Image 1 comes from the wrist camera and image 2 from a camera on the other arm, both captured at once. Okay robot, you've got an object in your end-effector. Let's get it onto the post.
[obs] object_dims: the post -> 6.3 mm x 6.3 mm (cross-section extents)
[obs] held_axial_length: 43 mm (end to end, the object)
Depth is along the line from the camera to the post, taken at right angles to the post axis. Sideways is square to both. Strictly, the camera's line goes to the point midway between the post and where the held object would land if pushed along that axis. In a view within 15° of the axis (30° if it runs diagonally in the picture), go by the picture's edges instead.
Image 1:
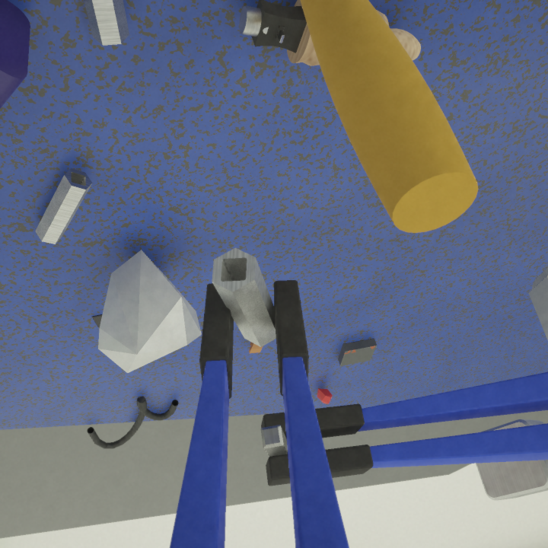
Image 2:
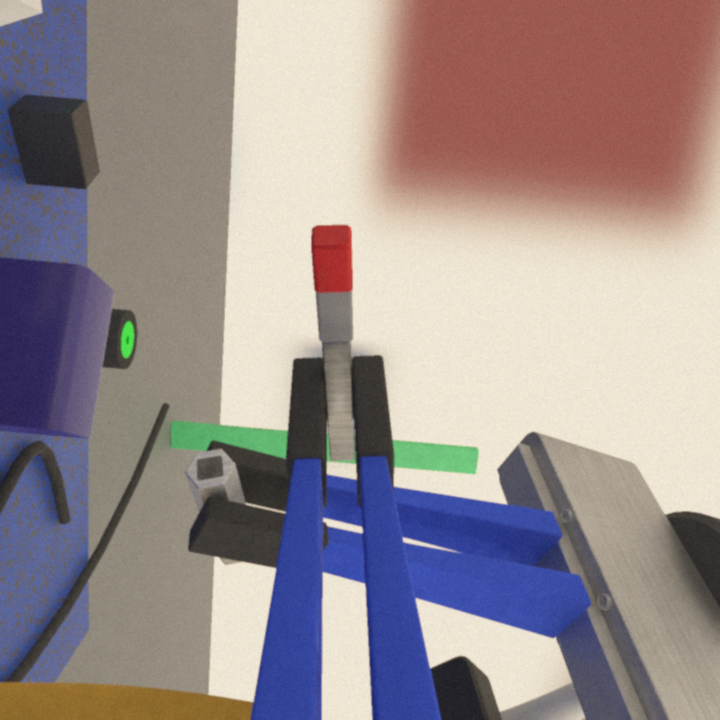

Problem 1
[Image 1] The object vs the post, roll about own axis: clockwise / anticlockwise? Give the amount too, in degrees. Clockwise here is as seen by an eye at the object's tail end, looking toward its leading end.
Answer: clockwise, 10 deg

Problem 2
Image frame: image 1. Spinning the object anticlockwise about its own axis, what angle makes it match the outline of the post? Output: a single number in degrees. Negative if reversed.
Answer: 10

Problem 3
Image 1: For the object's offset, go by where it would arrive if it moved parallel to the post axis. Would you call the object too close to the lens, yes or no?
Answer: No

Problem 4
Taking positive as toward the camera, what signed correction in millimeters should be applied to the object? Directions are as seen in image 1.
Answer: +33.3 mm

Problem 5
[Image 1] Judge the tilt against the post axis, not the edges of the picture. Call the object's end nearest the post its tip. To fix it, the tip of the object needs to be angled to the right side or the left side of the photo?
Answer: It needs to be angled to the left side.

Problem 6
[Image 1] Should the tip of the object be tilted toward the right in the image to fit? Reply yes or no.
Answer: no
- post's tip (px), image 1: (271, 436)
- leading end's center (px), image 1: (261, 328)
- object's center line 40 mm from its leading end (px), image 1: (236, 275)
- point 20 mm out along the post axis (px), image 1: (263, 422)
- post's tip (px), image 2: (342, 452)
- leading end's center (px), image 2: (209, 467)
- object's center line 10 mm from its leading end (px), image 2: (216, 488)
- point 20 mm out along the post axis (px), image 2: (344, 496)
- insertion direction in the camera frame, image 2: [-0.01, -0.71, -0.71]
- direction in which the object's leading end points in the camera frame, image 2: [-0.02, -0.67, -0.74]
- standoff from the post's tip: 2.3 mm
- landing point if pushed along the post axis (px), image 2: (208, 462)
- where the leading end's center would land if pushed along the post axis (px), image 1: (262, 331)
